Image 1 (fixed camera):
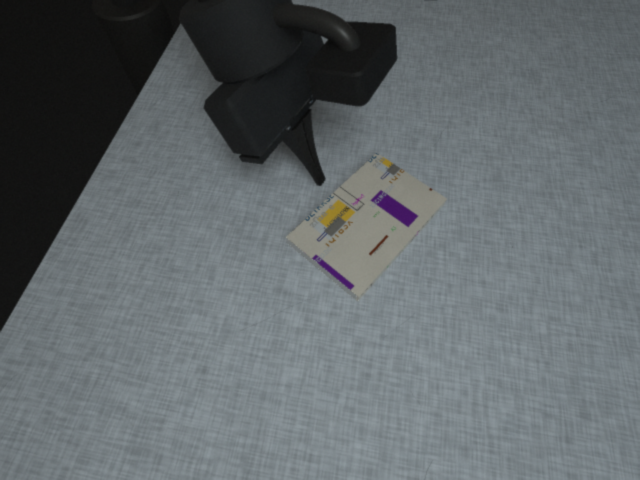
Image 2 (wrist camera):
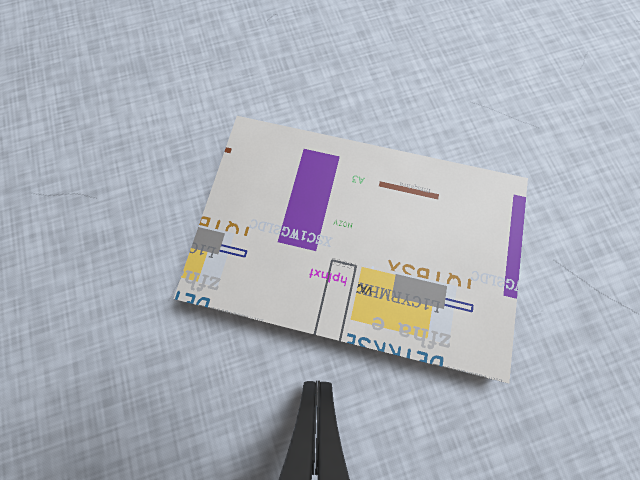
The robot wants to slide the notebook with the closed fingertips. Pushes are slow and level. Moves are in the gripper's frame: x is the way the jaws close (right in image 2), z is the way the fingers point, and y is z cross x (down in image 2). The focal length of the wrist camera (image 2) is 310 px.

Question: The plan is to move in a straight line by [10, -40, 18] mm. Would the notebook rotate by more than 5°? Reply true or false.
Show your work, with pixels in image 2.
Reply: The push goes from [317, 386] to [344, 273].
In image 2, it goes mostly up.
The center of mass is at [357, 238].
The push's line passes through the center of mass.
Pushing up, through the center of mass, slides it with almost no turn.
Answer: false
